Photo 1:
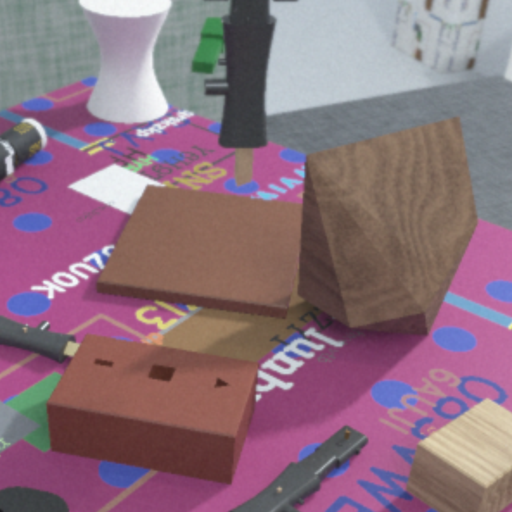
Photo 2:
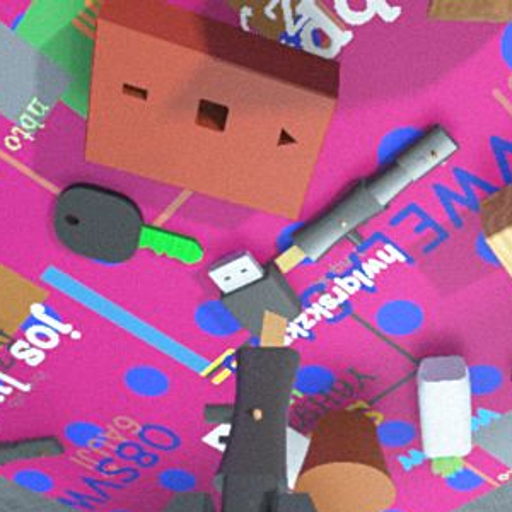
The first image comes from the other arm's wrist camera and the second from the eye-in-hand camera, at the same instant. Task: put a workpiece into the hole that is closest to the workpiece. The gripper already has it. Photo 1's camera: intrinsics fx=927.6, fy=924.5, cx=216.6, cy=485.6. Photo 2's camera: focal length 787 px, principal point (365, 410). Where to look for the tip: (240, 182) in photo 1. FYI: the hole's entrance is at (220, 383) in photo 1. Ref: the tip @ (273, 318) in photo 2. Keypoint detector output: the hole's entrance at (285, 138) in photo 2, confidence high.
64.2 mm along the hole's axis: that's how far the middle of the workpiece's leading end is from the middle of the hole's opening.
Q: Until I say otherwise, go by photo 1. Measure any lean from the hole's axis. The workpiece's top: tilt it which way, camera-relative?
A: Away from the camera.
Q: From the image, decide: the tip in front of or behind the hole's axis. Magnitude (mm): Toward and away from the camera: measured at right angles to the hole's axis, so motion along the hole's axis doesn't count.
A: in front, 1.0 mm
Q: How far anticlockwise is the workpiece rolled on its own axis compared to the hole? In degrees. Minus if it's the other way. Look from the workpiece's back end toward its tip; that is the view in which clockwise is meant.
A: +19.3
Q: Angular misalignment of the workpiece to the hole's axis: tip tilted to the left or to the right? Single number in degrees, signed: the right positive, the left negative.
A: +1.0
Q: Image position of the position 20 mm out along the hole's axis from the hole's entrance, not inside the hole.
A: (224, 327)
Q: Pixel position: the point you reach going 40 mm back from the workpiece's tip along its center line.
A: (249, 12)
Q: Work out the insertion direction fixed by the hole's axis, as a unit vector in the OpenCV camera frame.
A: [-0.05, 0.72, 0.69]
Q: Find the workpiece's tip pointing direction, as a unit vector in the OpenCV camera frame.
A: [-0.03, 0.70, 0.72]
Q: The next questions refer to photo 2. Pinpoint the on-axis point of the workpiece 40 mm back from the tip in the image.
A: (250, 491)
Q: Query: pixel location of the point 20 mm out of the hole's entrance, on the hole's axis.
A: (279, 184)
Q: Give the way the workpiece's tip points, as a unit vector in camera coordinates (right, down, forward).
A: [0.02, -0.77, 0.64]
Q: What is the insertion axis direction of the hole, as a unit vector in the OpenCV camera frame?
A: [0.00, -0.75, 0.66]
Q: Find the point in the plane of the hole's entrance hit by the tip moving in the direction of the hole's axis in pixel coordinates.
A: (292, 143)
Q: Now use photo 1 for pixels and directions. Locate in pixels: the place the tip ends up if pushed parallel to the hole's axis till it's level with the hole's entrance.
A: (226, 385)
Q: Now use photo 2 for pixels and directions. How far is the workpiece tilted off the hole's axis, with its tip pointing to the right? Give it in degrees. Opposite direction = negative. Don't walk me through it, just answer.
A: +1.0
